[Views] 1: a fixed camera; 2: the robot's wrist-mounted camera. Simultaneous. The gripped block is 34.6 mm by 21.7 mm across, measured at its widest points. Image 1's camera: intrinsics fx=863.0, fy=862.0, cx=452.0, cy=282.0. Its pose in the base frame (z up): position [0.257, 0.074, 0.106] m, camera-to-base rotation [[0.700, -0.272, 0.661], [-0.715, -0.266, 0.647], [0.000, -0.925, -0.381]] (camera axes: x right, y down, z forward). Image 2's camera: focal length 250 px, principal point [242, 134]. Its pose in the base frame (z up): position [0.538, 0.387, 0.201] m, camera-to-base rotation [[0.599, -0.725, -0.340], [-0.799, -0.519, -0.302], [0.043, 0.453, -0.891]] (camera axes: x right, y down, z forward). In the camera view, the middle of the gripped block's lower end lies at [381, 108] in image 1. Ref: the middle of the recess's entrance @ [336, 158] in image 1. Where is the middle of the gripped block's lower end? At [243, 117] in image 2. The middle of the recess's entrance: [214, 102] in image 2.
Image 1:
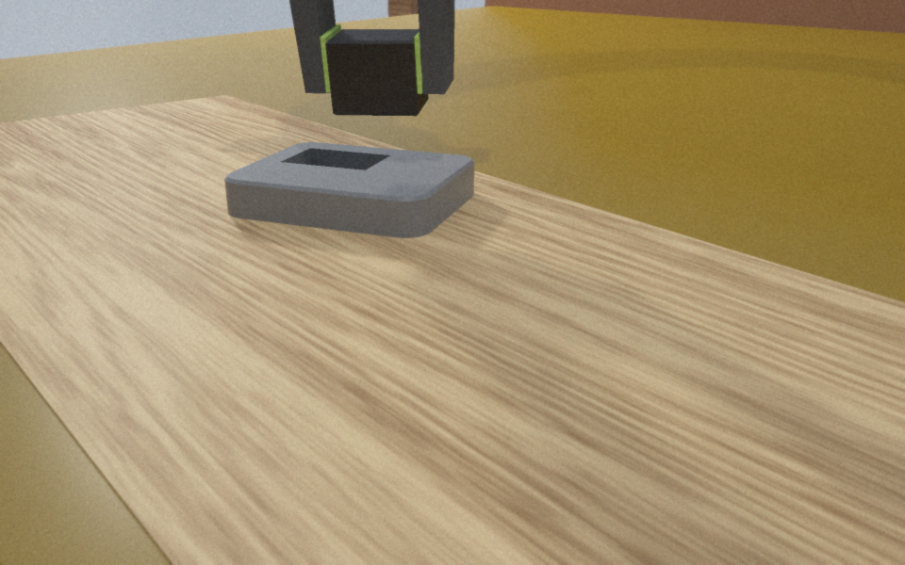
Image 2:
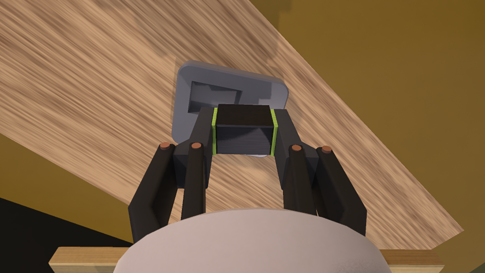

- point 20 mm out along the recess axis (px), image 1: [333, 111]
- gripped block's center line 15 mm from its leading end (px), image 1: [378, 71]
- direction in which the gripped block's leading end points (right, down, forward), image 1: [0.04, 0.88, 0.47]
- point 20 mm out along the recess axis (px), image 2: [213, 111]
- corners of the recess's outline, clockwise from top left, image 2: [191, 80], [242, 90], [235, 121], [187, 112]
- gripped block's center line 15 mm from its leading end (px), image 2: [243, 128]
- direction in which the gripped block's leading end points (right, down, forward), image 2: [-0.02, -0.55, 0.84]
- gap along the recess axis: 22.6 mm
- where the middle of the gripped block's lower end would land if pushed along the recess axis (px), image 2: [241, 106]
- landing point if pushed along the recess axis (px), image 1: [383, 162]

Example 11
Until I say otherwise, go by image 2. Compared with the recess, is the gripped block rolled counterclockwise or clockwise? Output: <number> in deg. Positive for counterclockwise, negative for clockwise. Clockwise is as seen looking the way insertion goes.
+10

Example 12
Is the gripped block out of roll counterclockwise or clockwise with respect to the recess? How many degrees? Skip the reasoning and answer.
10 degrees counterclockwise

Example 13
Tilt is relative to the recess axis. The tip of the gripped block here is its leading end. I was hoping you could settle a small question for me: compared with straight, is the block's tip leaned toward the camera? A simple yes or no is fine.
Yes

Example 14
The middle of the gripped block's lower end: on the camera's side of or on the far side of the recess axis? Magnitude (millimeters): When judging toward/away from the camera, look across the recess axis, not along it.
3.1 mm to the far side

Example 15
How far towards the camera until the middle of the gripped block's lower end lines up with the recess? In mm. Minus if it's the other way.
+3.1

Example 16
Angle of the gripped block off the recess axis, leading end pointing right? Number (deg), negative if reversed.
+1

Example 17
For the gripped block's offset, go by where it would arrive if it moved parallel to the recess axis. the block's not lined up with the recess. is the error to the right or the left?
to the right

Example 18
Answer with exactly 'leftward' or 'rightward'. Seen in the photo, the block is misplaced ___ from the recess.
rightward
